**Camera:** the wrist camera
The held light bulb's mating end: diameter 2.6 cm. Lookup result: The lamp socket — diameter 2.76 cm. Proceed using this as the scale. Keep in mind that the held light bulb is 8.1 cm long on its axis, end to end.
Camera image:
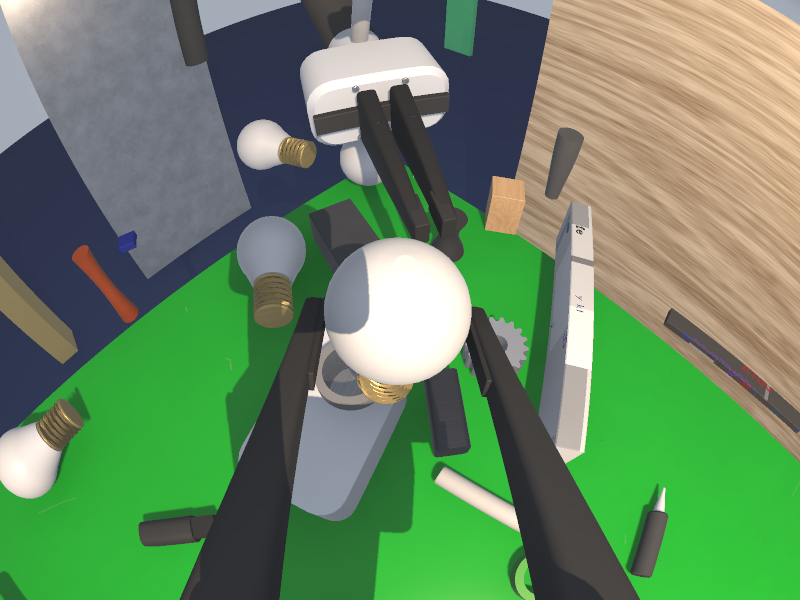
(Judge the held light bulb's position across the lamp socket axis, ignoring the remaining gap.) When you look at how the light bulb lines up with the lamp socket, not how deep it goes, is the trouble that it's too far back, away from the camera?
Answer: No

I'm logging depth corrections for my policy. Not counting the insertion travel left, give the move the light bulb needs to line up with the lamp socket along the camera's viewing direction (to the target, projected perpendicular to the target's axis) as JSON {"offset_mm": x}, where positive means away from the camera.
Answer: {"offset_mm": 11.0}

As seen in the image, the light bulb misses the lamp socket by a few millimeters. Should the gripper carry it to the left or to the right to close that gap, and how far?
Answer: To the left, 15.5 mm

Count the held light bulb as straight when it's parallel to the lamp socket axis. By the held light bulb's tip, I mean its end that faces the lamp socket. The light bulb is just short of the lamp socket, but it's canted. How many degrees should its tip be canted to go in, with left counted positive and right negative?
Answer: -6°

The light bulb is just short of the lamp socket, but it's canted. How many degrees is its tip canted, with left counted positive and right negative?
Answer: +6°

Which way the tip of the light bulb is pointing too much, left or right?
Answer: It points too much to the left.
